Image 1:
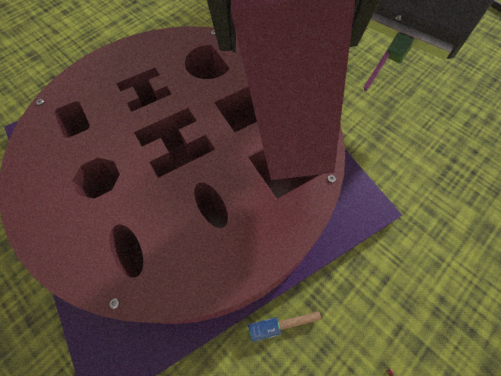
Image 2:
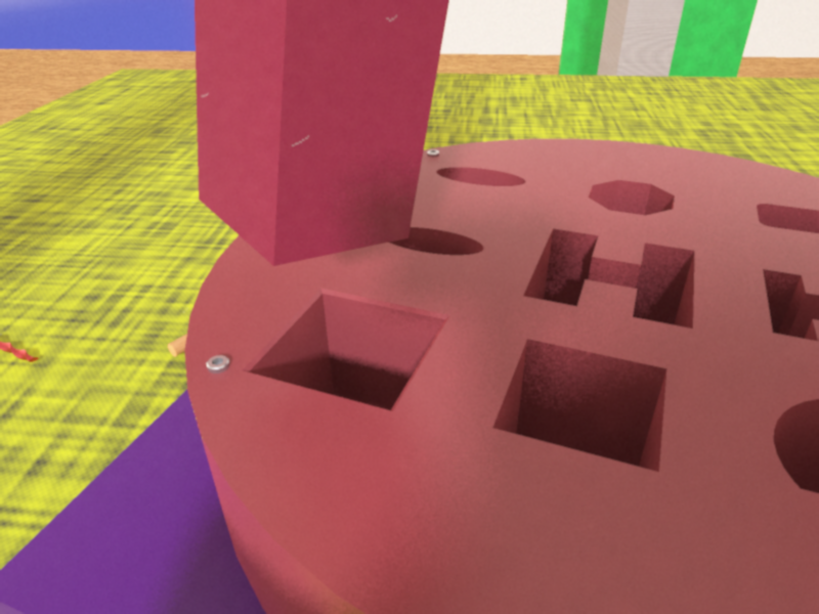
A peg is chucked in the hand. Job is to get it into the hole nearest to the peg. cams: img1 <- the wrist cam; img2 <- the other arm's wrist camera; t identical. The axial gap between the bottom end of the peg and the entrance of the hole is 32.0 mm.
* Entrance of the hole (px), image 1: [285, 164]
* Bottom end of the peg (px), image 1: [298, 151]
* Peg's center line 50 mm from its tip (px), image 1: [294, 84]
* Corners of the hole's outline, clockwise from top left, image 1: [248, 156], [292, 133], [322, 172], [277, 198]
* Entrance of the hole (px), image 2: [351, 341]
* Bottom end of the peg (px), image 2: [303, 218]
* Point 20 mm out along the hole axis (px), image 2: [346, 273]
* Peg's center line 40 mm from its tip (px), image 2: [317, 31]
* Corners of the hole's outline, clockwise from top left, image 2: [322, 290], [445, 316], [390, 407], [247, 368]
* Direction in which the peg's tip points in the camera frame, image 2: [-0.16, 0.84, 0.51]
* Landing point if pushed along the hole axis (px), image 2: [317, 330]
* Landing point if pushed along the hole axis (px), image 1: [292, 176]
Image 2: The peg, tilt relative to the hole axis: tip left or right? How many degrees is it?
Left, 10°
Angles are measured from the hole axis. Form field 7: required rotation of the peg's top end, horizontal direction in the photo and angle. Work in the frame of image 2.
Left, 10°
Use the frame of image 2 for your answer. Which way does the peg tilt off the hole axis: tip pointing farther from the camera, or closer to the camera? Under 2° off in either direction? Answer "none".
none
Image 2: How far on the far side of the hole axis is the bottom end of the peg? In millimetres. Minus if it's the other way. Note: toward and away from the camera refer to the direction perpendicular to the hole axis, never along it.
6.1
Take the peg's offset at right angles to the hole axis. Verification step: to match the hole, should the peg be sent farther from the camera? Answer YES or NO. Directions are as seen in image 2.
NO
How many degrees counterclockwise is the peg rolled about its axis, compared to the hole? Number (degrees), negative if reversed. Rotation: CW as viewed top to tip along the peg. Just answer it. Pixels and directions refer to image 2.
-29
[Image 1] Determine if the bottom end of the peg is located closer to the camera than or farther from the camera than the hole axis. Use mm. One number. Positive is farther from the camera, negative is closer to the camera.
-8.0
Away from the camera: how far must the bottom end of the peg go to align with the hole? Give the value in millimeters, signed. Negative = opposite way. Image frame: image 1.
8.0
